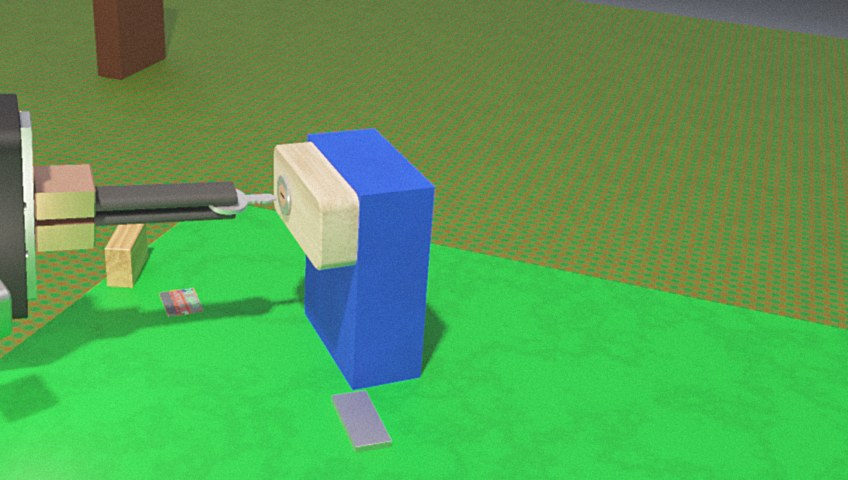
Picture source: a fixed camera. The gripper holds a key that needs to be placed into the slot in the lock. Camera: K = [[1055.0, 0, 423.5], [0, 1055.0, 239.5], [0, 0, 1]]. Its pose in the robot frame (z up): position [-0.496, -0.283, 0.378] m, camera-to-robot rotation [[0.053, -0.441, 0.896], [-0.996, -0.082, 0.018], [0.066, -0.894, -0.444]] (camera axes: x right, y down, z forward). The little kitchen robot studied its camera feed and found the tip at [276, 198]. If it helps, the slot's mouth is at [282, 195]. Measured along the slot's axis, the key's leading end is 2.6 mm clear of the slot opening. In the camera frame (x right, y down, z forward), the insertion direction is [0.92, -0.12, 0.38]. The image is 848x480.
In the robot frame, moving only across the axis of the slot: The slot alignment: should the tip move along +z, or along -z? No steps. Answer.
+z

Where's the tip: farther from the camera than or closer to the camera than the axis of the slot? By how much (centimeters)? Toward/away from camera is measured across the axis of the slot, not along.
Hard to tell from this view: somewhere between 0.3 cm farther and 1.3 cm farther. I'd look again from closer, or from another side.

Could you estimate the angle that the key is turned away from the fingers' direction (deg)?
0°

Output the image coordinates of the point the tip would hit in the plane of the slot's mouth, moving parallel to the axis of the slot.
[280, 198]

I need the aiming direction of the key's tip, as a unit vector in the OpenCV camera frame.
[0.92, -0.06, 0.38]

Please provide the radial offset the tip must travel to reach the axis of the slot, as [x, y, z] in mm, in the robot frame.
[-4.5, -2.2, 4.0]

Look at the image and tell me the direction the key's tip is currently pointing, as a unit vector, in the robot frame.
[0.42, -0.91, -0.06]

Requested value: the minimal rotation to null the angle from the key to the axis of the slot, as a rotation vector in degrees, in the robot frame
[-3, -1, 2]

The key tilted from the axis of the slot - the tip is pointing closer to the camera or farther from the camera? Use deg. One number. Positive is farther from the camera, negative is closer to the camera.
0

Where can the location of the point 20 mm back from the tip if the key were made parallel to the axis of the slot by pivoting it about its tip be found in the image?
[244, 202]

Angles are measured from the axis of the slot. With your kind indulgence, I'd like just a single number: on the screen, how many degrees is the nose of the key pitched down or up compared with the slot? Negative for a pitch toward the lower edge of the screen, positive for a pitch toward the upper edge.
-4°

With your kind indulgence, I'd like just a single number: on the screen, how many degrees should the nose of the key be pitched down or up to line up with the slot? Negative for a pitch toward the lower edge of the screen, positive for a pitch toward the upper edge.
+4°

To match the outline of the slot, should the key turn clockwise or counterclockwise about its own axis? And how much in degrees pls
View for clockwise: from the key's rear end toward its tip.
Hard to tell from this view: somewhere between 6° clockwise and 32° counterclockwise. I'd look again from closer, or from another side.
